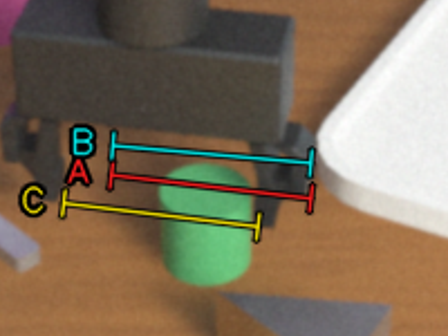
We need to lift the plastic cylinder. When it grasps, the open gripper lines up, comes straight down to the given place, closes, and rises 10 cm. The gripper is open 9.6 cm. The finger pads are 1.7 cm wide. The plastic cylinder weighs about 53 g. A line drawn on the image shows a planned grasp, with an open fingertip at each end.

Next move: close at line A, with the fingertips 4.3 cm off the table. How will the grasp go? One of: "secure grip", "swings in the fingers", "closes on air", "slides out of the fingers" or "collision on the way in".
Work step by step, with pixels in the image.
Open fingertips: [111, 175] and [310, 198]
Way in: clear.
Between the pads: nothing. They close 0.3 cm short of it.
Answer: closes on air
